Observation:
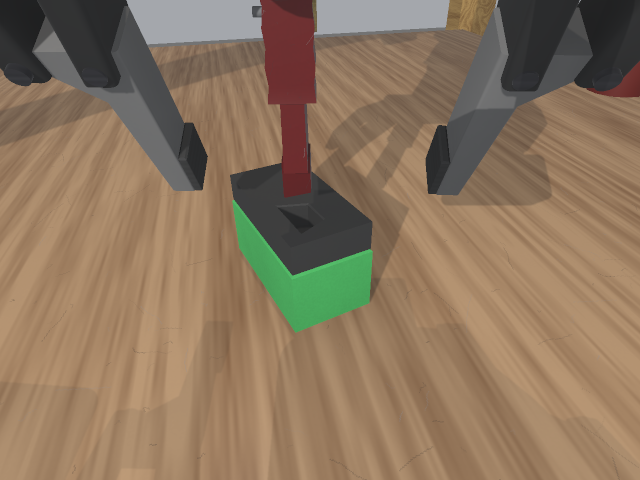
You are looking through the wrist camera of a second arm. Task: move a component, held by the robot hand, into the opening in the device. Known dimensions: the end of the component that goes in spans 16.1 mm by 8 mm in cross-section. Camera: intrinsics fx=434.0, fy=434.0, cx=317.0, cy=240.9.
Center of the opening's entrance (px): [302, 214]
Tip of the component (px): [298, 185]
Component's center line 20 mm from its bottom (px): [295, 122]
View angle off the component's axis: 63°
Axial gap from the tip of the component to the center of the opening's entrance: 13 mm
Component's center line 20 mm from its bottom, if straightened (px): [295, 122]
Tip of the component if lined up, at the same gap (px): [300, 179]
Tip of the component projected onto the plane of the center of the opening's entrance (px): [300, 221]
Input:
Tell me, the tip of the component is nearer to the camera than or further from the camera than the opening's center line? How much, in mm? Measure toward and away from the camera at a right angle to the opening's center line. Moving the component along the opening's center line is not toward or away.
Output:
4 mm nearer
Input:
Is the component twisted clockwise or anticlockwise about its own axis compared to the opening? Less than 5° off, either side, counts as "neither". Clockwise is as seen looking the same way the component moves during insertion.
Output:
Clockwise
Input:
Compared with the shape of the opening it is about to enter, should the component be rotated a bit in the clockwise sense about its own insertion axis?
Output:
No
